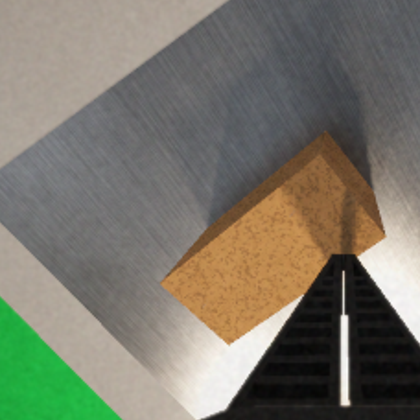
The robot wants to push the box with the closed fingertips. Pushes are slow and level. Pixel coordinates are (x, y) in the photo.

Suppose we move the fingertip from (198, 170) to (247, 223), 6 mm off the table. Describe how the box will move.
It slides, and turns counterclockwise by about 30° (seen from above).
